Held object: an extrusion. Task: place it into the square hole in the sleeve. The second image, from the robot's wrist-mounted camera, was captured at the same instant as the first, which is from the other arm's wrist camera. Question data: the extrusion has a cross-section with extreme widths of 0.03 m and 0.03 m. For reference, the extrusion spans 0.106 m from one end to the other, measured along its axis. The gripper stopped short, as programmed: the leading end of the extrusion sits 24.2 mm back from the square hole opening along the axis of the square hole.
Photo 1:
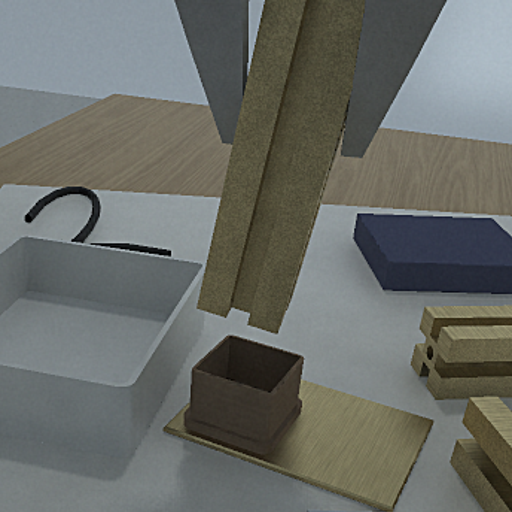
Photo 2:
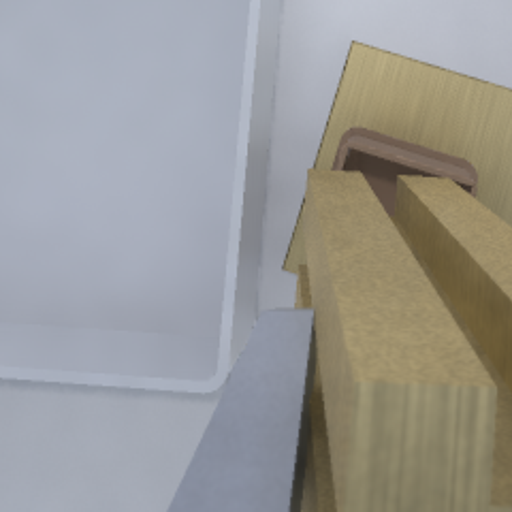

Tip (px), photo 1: (246, 302)
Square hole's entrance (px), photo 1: (249, 362)
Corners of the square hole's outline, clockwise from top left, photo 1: (194, 368), (230, 335), (301, 356), (270, 393)
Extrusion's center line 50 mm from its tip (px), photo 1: (281, 171)
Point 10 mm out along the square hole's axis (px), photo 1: (251, 339)
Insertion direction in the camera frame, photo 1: [-0.06, 0.83, 0.55]
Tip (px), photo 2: (373, 248)
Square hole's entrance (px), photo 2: (391, 231)
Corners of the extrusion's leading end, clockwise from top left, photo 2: (307, 168), (449, 178), (438, 328), (293, 321)
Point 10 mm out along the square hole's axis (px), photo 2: (391, 240)
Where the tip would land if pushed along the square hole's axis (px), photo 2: (376, 226)
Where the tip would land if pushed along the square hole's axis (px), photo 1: (240, 359)

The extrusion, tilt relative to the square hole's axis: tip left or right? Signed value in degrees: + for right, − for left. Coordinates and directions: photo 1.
-8

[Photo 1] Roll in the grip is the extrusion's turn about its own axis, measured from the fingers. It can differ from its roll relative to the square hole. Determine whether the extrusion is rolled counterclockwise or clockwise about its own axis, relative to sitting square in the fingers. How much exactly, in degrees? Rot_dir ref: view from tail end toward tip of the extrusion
Clockwise, 5°

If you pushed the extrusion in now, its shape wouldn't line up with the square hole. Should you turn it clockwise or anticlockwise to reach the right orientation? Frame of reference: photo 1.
Turn it clockwise.

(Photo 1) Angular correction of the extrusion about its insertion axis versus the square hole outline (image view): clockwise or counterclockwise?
clockwise

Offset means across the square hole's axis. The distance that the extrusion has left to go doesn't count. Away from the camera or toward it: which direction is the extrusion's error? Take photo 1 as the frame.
Away from the camera.

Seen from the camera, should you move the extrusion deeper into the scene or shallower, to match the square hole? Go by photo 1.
Shallower

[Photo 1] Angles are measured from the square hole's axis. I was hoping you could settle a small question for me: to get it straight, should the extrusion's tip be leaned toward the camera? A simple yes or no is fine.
Yes

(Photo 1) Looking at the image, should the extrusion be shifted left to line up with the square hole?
No

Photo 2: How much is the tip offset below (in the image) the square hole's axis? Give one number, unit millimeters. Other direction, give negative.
-1

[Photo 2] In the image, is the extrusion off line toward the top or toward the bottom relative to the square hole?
Toward the top

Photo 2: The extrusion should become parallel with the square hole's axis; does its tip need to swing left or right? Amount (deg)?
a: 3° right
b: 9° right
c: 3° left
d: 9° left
b

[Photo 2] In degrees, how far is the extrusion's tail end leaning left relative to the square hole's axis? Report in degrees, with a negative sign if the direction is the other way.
-9
